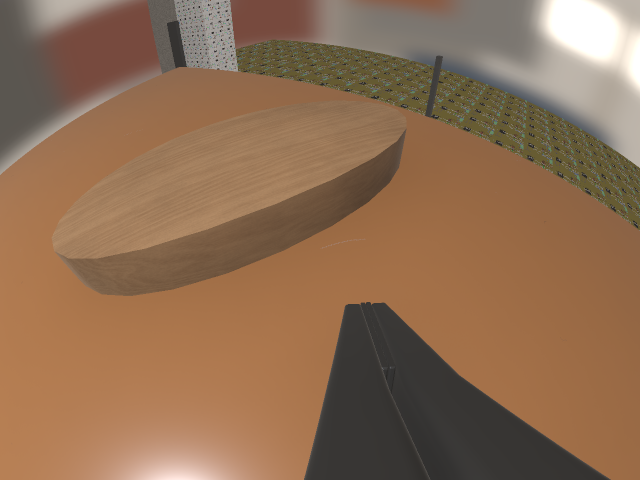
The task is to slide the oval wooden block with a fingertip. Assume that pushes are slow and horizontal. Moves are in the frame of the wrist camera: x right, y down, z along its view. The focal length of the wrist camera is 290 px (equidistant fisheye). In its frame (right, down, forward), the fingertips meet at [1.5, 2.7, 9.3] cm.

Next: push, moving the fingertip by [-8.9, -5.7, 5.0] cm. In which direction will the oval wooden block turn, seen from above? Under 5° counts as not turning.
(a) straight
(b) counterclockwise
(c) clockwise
c
